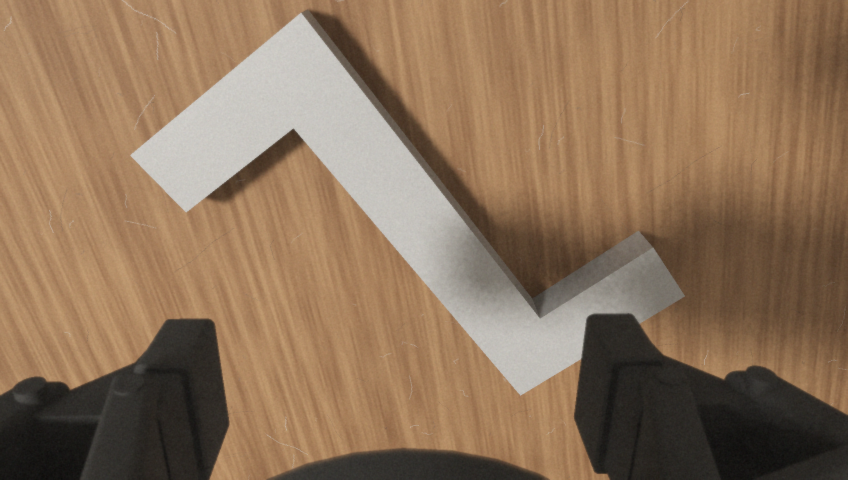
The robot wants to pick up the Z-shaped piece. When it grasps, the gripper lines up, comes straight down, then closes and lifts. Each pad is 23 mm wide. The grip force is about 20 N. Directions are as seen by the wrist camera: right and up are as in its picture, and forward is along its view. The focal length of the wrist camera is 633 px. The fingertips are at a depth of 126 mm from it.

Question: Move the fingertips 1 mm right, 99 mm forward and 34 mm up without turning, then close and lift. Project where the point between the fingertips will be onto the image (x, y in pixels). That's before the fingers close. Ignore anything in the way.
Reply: (413, 218)

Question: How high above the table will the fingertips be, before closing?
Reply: 8 mm

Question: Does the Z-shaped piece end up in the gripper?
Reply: Yes

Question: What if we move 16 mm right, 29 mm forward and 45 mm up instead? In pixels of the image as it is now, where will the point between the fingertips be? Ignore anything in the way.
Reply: (471, 161)

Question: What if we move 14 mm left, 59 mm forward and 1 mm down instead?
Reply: (362, 332)

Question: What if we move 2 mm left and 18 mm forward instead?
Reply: (398, 355)

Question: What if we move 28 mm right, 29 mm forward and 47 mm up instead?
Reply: (519, 154)

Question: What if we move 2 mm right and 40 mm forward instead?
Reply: (413, 339)

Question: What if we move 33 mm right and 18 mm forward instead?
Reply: (550, 355)

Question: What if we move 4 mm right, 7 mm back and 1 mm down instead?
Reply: (424, 386)
